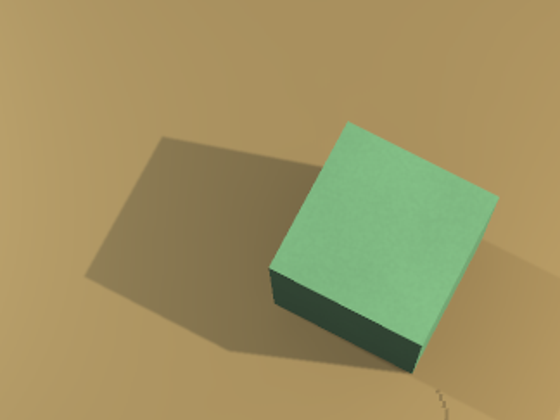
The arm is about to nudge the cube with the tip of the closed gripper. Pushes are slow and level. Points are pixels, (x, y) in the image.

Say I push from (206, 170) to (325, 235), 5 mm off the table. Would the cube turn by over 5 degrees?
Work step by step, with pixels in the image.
In the image, it goes mostly right.
The center of mass is at (381, 252). Projected to the push's height, it's at (379, 265).
The push's line passes through the center of mass.
Pushing right, through the center of mass, slides it with almost no turn.
Answer: No.
